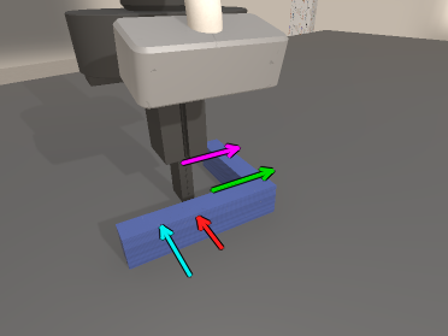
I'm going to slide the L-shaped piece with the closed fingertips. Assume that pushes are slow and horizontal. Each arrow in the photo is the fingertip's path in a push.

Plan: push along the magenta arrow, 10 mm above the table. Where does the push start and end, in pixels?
From (183, 162) to (237, 148)

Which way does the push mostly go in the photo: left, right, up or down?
right

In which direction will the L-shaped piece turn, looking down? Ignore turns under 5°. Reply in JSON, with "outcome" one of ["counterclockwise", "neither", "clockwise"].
{"outcome": "clockwise"}
